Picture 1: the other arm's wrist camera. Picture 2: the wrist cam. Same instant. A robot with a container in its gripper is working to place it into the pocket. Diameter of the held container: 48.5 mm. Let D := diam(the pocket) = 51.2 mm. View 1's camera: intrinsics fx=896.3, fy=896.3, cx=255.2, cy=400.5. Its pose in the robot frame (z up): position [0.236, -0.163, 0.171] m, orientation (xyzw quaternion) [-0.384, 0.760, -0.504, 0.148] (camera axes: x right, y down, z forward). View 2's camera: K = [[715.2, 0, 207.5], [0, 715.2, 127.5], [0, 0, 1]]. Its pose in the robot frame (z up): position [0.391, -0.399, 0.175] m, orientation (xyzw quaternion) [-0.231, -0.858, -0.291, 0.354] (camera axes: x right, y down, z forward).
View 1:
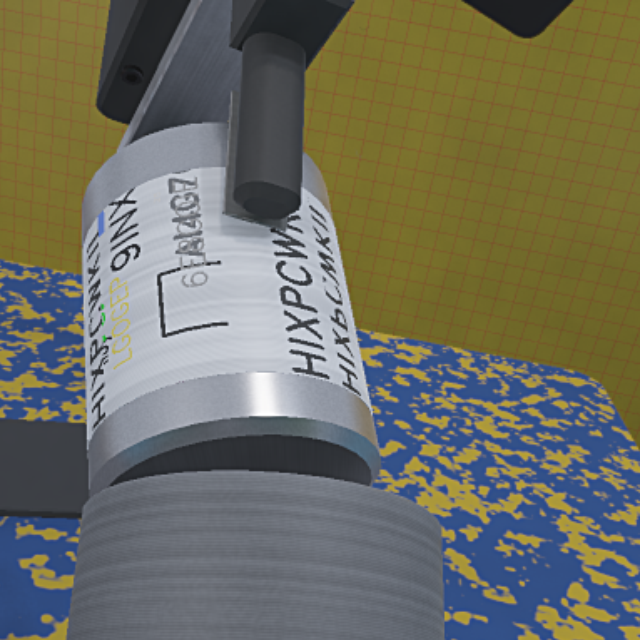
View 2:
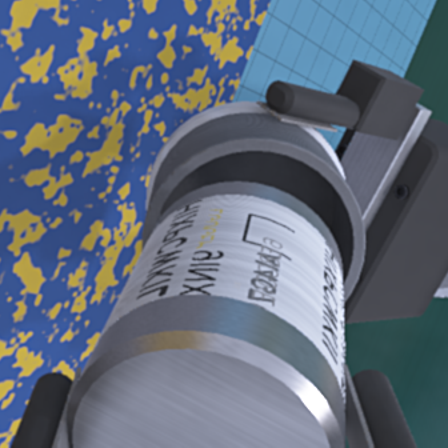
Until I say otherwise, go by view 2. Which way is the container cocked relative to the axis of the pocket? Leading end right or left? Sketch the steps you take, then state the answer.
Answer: Leading end at (243, 267)
50 mm back along its center line: (211, 408)
If it were straight, that would be at (257, 385)
The difference has a component of 48.8 px left
At about 5.48 px/mm, that's 48.8 / 5.48 = 8.9 mm
Its rear end leans asin(8.9 / 50) = 10° that way, so its leading end points right
Answer: Right
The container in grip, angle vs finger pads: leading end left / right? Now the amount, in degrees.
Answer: 10° right
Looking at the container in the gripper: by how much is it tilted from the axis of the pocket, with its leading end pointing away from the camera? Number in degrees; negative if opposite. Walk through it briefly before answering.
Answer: Leading end at (243, 267)
50 mm back along its center line: (211, 408)
If it were straight, that would be at (257, 385)
The difference has a component of 20.5 px away from the camera
At about 4.85 px/mm, that's 20.5 / 4.85 = 4.2 mm
Its rear end leans asin(4.2 / 50) = 5° that way, so its leading end points toward the camera
Answer: -5
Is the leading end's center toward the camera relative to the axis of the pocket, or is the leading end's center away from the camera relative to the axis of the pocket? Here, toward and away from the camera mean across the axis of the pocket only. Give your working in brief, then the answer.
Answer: View 2: leading end at (243, 267), pocket at (253, 247)
View 1: leading end at (238, 497), pocket at (261, 526)
Let g be the gap along the axis, d the offset away from view 2's camera, and s the offset to the right in view 2
s ≈ -3.2 mm
In view 2 it looks 4.5 mm out along the axis: 0.4 g + 0.92 d + 0.02 s = 4.5
In view 1 it looks 4.6 mm out along the axis: 0.97 g + 0.13 d + 0.22 s = 4.6
Solving: g = 5.1 mm, d = 2.7 mm
Answer: Away
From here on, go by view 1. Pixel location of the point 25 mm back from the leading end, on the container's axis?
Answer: (223, 368)
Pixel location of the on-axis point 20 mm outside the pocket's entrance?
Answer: (266, 412)
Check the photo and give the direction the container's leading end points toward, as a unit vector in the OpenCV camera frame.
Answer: [0.11, 0.87, -0.48]
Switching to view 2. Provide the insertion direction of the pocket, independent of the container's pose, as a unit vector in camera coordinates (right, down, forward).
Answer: [0.00, -0.24, 0.97]
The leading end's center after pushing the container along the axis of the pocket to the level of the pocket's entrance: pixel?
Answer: (242, 258)
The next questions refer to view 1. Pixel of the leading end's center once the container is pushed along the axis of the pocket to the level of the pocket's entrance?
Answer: (236, 527)
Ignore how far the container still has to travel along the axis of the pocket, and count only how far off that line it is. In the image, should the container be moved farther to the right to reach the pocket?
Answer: Yes
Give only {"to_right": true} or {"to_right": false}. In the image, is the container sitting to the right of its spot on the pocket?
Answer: {"to_right": false}
